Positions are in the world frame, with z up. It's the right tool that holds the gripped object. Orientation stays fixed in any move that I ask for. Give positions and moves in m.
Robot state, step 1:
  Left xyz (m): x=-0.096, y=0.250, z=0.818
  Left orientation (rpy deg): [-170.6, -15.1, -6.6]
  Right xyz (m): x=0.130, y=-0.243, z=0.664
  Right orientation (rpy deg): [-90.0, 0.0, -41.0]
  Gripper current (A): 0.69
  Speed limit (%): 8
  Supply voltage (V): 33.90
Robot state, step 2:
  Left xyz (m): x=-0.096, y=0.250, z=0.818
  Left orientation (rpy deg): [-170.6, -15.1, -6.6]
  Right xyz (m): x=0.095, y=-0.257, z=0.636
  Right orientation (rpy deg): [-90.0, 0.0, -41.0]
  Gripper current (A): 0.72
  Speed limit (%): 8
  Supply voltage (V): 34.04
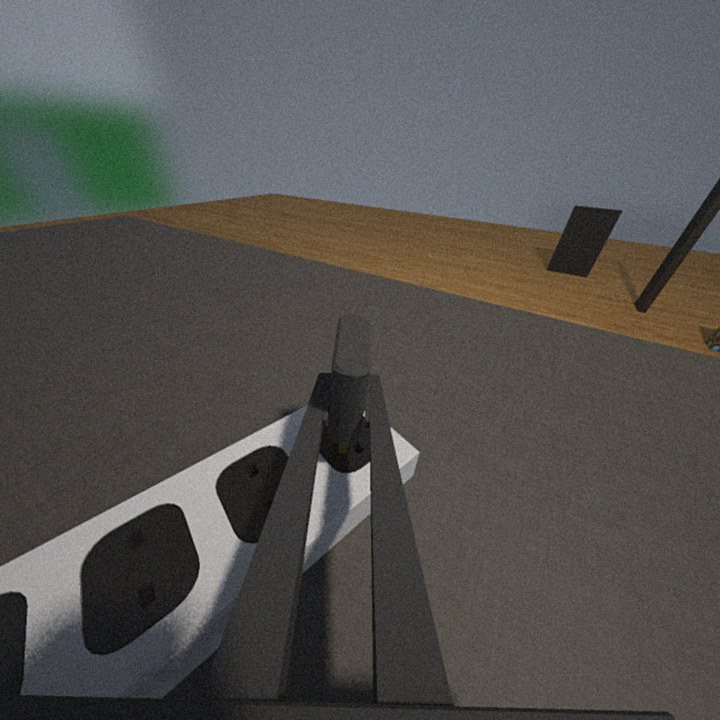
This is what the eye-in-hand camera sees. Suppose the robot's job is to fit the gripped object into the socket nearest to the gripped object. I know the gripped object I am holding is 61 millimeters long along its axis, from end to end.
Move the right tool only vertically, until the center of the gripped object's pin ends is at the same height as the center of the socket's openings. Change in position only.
x=0.000, y=0.000, z=-0.001
